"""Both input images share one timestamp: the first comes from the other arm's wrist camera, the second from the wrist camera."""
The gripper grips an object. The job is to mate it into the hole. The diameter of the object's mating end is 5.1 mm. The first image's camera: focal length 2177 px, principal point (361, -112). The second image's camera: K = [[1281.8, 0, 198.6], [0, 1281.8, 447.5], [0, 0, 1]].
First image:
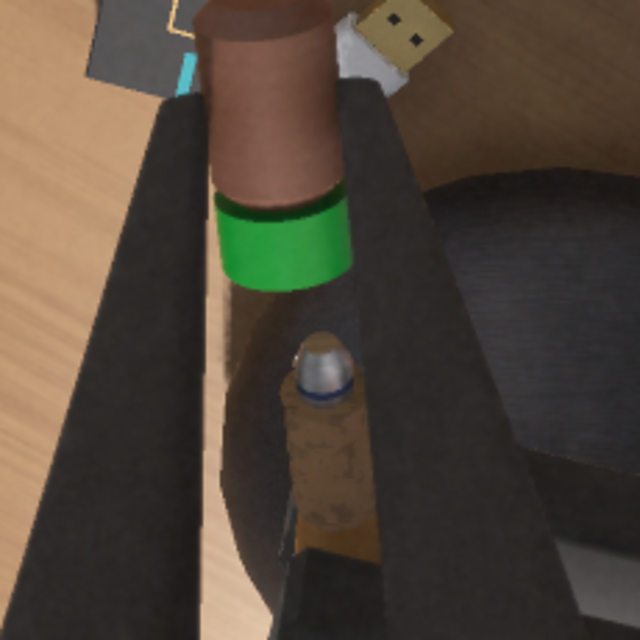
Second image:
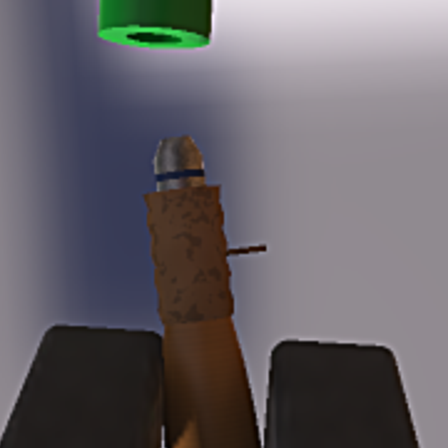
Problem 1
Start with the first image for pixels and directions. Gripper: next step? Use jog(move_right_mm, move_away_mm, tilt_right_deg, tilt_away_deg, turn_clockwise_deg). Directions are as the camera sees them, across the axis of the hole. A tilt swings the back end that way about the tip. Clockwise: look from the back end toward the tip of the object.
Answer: jog(-1.9, -2.6, 0, -11, 0)
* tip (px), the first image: (320, 343)
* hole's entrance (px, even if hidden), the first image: (289, 257)
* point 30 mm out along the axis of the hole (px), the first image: (321, 558)
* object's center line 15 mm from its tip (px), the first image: (334, 471)
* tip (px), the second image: (175, 138)
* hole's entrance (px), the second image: (154, 38)
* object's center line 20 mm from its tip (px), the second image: (199, 332)
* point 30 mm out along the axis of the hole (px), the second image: (137, 331)
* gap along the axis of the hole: 1.00 cm
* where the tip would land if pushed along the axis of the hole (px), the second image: (181, 37)
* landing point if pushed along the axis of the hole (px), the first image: (310, 240)
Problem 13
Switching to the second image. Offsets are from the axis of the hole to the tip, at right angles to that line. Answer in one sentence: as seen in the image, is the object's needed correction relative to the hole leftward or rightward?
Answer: Its needed correction is leftward.
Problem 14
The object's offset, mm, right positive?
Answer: 2.8 mm
